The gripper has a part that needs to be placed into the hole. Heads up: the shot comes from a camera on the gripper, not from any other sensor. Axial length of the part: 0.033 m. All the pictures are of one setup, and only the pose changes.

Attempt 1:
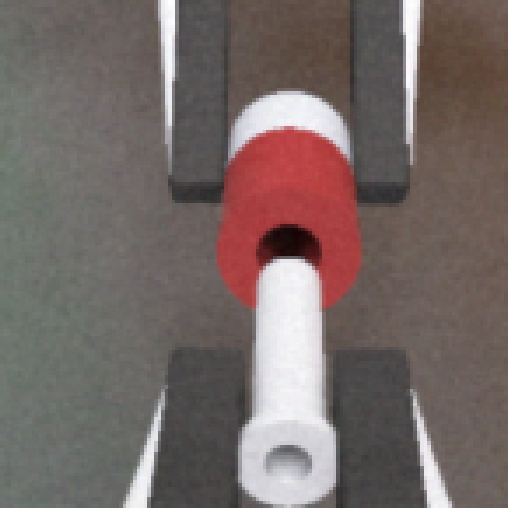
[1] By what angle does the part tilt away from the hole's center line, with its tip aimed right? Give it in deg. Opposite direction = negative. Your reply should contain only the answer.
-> 0
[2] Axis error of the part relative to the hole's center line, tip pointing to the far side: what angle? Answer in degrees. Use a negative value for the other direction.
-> 0
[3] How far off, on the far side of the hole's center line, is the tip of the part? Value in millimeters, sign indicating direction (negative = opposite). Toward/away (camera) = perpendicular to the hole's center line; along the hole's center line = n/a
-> 0
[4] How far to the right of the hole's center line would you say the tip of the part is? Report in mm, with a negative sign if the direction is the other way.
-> 0
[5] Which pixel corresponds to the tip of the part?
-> (289, 286)
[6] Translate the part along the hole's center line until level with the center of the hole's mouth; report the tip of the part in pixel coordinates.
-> (289, 253)
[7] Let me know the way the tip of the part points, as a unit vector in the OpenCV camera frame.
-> [0.02, -0.26, 0.97]

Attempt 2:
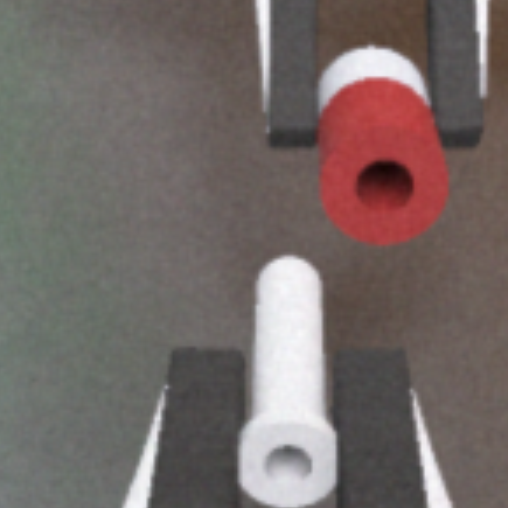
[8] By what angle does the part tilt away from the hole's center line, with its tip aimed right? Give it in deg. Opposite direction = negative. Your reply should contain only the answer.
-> 0
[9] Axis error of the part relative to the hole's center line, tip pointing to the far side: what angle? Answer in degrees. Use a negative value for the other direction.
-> 0
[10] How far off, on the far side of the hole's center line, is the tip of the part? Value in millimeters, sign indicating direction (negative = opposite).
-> -1
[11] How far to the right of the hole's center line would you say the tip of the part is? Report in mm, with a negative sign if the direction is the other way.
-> -11
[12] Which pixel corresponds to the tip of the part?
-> (289, 285)
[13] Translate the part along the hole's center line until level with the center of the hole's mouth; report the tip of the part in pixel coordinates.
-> (289, 182)
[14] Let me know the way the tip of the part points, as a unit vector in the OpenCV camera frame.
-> [0.02, -0.26, 0.97]

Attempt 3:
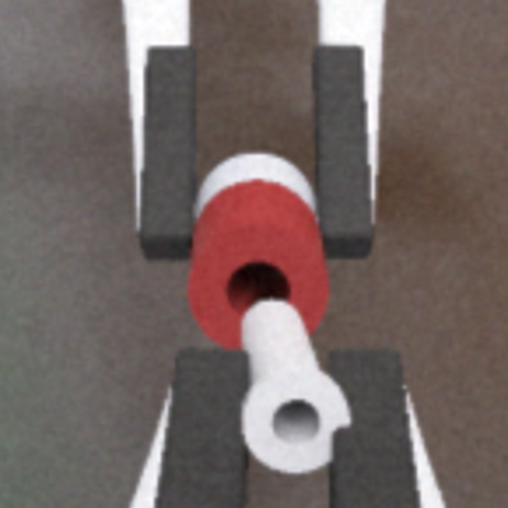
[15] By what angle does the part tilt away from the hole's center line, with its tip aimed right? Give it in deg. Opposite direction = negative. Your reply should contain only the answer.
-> -3
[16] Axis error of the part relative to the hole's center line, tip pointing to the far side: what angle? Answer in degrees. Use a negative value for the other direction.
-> 8
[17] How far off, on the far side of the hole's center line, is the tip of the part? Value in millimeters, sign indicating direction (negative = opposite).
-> 1
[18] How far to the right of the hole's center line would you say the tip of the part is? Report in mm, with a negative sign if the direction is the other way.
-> 1
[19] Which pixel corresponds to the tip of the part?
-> (272, 330)
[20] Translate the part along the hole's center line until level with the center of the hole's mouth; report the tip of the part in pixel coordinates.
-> (270, 295)
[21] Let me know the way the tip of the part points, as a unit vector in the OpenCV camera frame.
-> [-0.05, 0.01, 1.00]

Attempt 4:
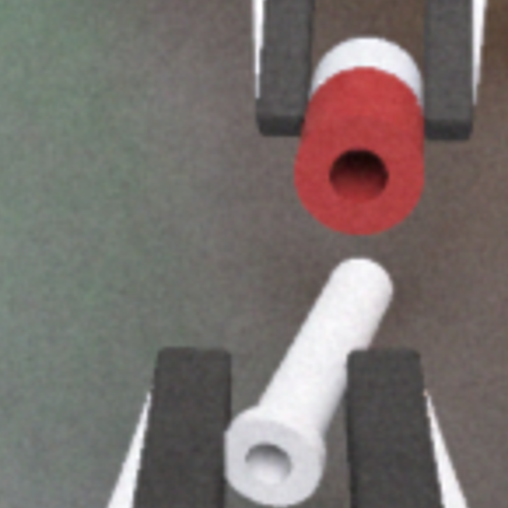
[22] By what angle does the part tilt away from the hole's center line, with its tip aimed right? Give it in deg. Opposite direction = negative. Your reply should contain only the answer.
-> 11
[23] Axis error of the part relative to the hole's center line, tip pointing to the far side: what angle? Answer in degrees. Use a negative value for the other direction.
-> -1
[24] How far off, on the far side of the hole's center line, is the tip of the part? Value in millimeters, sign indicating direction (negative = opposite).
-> 1
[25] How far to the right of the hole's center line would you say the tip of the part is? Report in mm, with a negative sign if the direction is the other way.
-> 1
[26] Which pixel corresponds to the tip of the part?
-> (361, 287)
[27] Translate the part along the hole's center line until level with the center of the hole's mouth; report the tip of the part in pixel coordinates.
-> (370, 183)
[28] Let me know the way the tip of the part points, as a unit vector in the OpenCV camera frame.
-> [0.29, -0.26, 0.92]

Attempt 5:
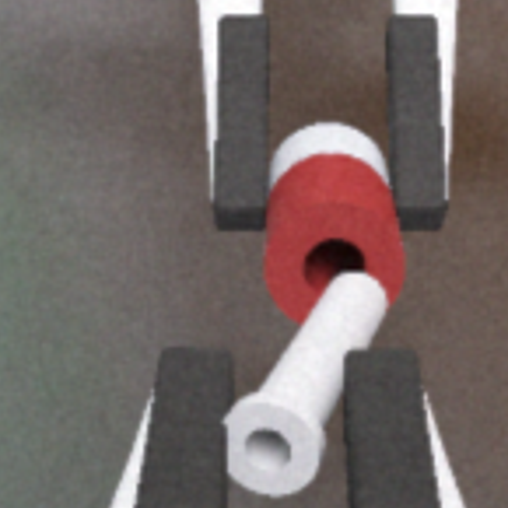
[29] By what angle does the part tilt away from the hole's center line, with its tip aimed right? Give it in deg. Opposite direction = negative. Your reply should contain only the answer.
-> 15
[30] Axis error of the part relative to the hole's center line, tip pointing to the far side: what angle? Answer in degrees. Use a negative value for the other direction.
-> 2
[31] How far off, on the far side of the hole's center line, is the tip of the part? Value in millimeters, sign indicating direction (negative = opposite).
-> -1
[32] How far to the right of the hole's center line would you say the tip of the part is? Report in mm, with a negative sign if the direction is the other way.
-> 2
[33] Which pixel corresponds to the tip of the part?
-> (355, 301)
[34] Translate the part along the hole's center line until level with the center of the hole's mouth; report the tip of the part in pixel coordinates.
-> (351, 261)
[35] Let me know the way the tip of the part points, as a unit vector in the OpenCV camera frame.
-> [0.28, -0.17, 0.95]

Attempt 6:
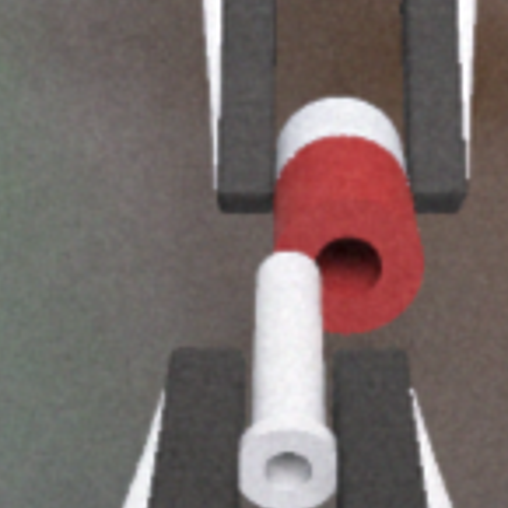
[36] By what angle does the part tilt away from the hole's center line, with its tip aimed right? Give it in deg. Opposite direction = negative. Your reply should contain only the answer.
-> 0
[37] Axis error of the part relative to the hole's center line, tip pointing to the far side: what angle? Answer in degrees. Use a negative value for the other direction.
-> -3
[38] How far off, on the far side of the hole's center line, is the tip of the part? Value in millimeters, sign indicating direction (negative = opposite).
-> 0
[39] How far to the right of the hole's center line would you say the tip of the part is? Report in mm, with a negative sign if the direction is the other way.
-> -6
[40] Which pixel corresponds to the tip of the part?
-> (288, 279)
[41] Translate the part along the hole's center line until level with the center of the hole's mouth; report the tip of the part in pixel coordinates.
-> (288, 274)
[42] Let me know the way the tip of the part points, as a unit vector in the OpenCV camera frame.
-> [0.02, -0.30, 0.95]

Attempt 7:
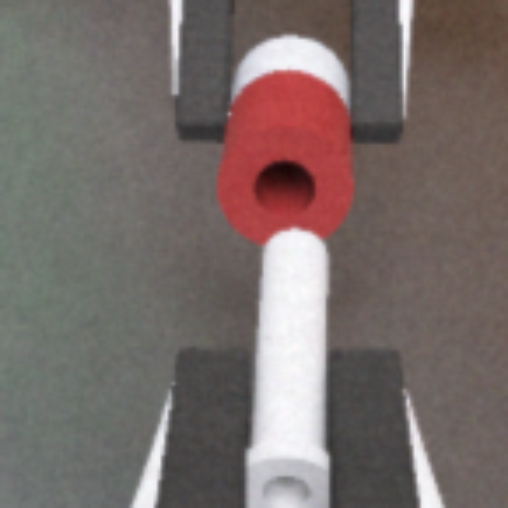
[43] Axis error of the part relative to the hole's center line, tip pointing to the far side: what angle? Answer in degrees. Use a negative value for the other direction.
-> -10
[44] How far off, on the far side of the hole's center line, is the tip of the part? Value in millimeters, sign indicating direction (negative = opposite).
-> -2
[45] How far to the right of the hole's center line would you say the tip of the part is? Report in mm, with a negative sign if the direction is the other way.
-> 1
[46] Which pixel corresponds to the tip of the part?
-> (295, 255)
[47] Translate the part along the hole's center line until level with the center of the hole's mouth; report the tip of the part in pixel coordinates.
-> (298, 176)
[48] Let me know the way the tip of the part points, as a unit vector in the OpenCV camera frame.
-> [0.04, -0.45, 0.89]

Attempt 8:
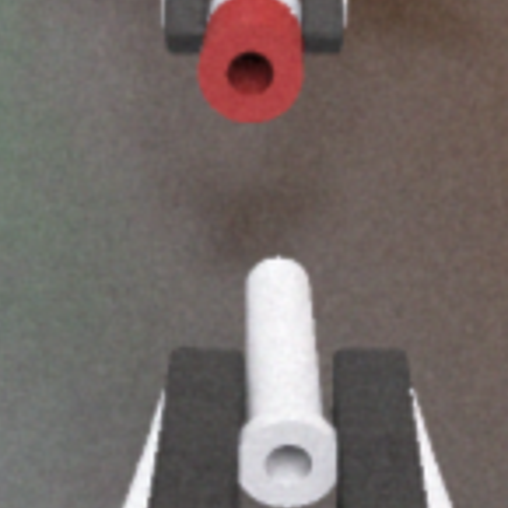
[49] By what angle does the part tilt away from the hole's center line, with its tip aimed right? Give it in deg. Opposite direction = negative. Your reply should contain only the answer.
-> -2
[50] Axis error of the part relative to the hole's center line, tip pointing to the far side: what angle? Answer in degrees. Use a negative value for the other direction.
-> 0
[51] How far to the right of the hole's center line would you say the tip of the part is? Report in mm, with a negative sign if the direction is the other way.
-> 5
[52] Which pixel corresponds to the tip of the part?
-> (277, 286)
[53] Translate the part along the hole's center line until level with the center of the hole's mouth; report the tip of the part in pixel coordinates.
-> (282, 74)
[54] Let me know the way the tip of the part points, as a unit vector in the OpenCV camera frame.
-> [-0.02, -0.26, 0.97]
